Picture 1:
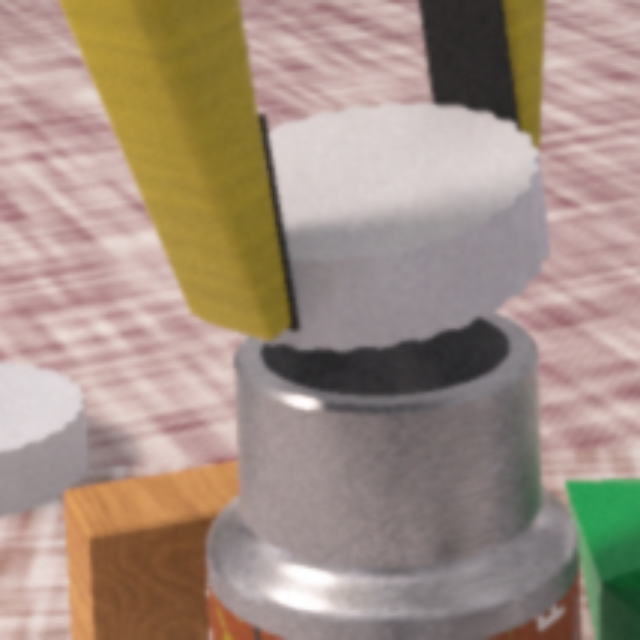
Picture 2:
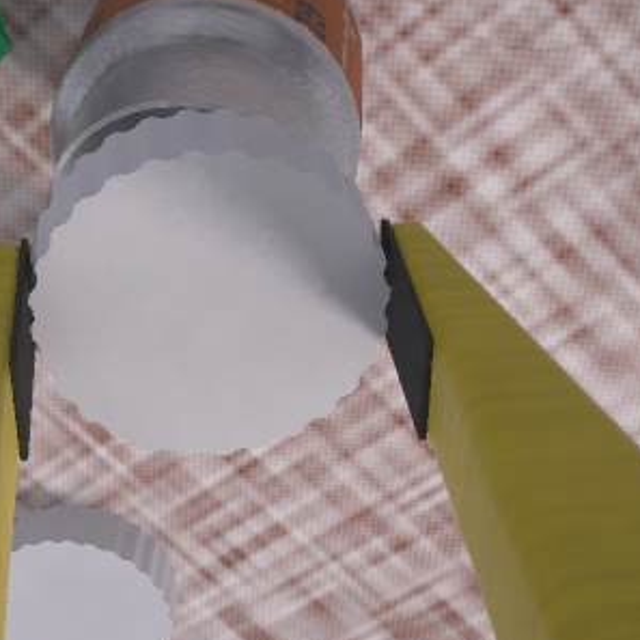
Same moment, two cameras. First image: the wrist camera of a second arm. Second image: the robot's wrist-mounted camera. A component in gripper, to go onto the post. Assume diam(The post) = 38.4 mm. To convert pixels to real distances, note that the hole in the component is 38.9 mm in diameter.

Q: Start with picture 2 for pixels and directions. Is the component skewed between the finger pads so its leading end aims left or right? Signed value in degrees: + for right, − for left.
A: 0

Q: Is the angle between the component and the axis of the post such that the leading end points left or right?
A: Left

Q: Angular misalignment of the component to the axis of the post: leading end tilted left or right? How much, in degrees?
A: 9 degrees left

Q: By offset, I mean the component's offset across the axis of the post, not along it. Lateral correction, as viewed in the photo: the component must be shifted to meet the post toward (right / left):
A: Left

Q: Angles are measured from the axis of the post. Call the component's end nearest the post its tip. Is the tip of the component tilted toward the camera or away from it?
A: away

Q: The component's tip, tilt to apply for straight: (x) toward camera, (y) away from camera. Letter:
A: x

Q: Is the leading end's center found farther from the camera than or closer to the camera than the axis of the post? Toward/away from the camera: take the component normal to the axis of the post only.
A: Closer

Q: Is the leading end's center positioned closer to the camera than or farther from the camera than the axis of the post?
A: Closer

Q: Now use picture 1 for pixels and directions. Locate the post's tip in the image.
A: (385, 347)

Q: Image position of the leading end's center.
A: (375, 260)

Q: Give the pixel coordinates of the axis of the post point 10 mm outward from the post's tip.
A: (382, 270)

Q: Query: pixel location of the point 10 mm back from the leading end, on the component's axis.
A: (363, 186)

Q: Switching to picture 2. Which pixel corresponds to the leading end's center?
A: (203, 265)

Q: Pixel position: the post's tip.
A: (182, 230)

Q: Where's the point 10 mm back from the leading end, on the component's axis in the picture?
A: (208, 307)

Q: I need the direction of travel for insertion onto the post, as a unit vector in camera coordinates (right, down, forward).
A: [0.16, -0.52, 0.84]

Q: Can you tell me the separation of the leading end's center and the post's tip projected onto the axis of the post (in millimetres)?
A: 13.0

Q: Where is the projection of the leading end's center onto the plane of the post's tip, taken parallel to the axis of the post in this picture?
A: (213, 215)

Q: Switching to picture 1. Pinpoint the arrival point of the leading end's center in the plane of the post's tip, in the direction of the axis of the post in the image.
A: (378, 362)

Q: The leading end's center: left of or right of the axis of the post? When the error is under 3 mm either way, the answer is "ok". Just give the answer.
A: ok

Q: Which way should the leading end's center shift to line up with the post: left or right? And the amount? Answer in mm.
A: 0.9 mm right
